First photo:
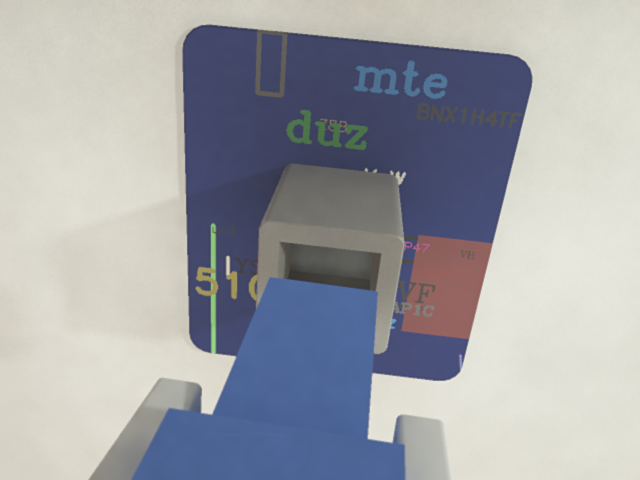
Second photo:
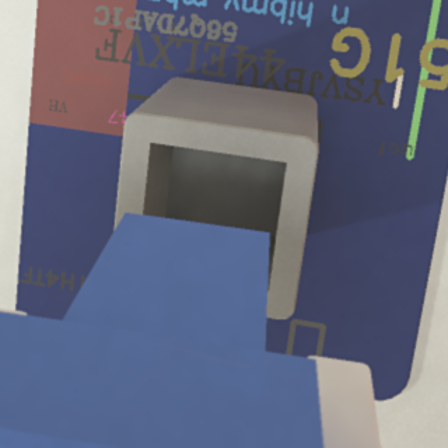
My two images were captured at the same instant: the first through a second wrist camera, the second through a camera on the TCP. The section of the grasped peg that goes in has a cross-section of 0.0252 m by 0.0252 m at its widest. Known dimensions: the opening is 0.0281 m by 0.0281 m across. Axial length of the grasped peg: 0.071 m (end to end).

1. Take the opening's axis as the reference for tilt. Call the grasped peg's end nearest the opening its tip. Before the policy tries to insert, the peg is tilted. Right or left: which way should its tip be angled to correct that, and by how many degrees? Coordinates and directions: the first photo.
Left, 2 degrees
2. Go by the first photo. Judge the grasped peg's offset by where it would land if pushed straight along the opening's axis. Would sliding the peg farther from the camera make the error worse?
No
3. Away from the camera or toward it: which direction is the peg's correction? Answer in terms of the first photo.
Away from the camera.
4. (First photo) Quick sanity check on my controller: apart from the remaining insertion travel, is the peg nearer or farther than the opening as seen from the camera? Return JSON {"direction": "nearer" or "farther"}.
{"direction": "nearer"}
